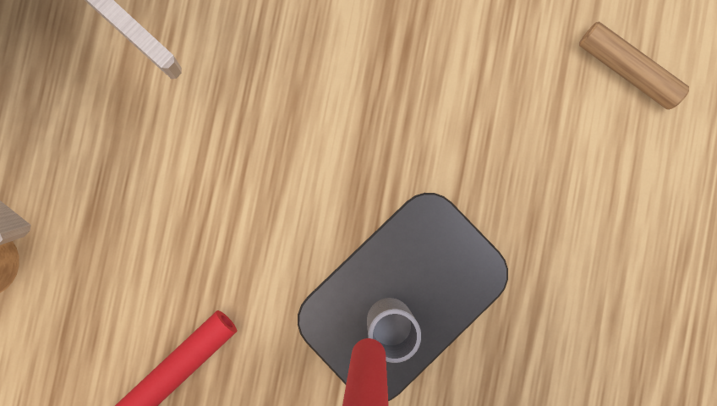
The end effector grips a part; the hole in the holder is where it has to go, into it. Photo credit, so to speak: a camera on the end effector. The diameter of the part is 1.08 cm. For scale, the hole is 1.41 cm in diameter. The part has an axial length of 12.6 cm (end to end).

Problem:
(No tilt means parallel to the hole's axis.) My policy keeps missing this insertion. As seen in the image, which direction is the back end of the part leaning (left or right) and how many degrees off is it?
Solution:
Left, 2 degrees

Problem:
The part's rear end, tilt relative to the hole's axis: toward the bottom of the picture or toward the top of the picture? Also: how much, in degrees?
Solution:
Down, 2 degrees

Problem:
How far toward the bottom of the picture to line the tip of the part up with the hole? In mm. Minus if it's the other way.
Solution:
-6
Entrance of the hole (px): (394, 336)
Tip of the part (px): (368, 355)
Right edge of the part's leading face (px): (385, 355)
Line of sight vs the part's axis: 15 degrees
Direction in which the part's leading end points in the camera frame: [0.04, 0.01, 1.00]
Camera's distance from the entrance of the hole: 18.3 cm
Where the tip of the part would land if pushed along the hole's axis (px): (368, 354)
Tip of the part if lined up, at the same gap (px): (395, 337)
